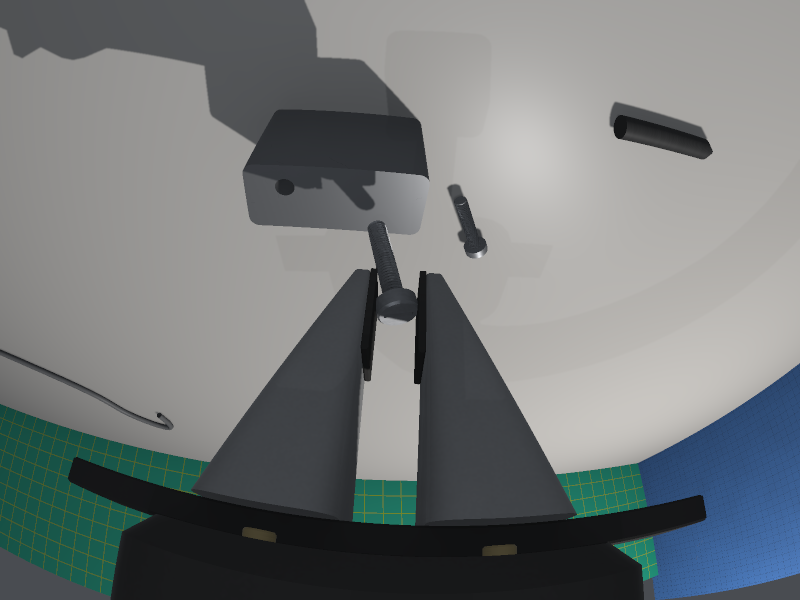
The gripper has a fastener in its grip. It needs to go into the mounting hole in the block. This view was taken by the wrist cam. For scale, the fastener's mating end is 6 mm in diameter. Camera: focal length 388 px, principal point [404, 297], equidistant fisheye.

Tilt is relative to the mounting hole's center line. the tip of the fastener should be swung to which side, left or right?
right
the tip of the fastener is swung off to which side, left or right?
left
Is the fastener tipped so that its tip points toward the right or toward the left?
Its tip points toward the left.
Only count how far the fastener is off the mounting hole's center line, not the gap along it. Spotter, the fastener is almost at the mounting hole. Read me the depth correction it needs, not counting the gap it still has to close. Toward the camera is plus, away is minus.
+4.1 mm
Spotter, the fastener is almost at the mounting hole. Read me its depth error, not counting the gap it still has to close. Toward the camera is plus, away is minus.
-4.1 mm
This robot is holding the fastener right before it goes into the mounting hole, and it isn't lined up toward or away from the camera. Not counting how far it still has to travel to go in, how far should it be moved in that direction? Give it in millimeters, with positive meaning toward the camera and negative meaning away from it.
+4.1 mm
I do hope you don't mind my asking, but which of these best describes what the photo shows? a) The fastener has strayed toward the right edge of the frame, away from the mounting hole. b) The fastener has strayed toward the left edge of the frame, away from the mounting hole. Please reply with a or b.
a
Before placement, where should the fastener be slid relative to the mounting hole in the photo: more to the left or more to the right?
It should be slid more to the left.
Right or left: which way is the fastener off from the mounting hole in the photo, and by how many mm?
Right, 30.9 mm
